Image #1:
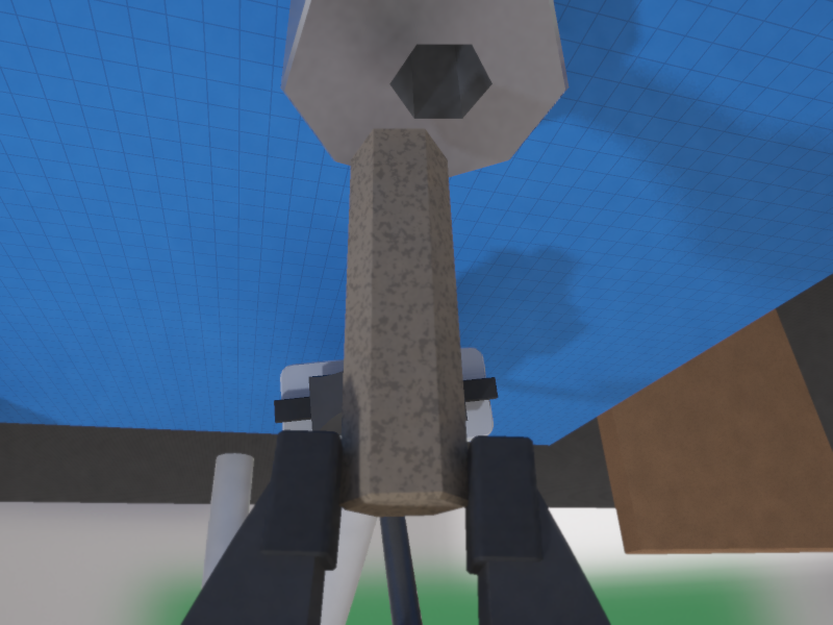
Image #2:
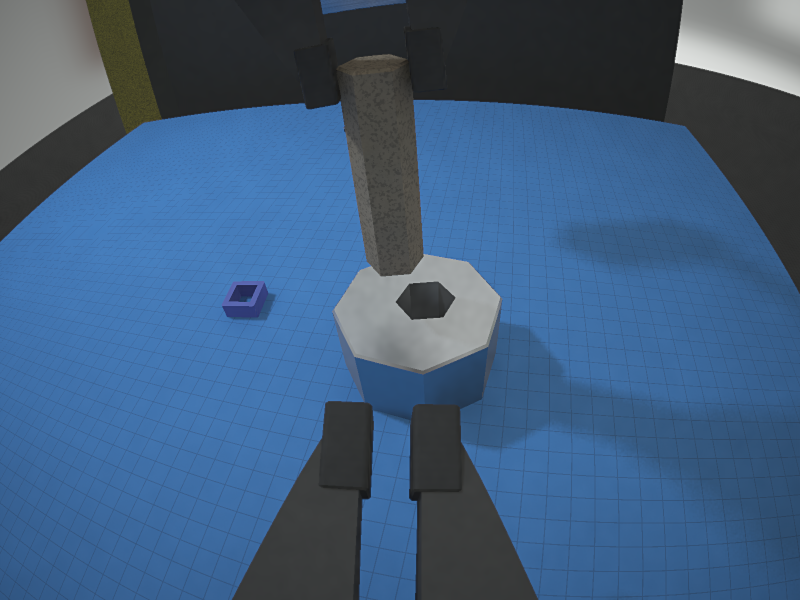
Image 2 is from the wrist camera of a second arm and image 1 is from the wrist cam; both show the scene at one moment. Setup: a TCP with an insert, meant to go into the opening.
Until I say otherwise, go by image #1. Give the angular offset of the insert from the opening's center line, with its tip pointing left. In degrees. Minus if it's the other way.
-1

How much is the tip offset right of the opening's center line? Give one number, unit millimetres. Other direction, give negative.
-11.9

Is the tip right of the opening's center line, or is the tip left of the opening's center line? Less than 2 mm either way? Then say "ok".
left

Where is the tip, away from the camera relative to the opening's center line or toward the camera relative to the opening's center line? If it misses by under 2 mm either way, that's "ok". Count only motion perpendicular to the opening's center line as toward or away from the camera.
ok

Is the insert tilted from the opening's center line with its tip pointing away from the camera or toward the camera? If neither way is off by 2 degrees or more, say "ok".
ok

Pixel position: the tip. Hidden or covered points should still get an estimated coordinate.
(399, 156)

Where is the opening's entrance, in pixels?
(441, 84)

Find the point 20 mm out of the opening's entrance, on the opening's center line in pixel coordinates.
(445, 138)

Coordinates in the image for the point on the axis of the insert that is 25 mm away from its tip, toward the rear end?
(400, 240)

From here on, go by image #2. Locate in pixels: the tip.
(395, 260)

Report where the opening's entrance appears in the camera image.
(425, 299)

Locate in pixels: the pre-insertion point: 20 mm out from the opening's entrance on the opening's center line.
(423, 265)

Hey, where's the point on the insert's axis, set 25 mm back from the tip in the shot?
(389, 210)

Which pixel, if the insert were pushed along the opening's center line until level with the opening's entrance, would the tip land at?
(399, 303)

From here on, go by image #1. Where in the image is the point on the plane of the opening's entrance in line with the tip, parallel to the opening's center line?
(397, 87)

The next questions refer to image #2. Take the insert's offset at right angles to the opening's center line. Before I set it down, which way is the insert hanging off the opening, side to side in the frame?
Left

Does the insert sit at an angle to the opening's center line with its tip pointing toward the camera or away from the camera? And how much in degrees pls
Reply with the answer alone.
away, 1 degree
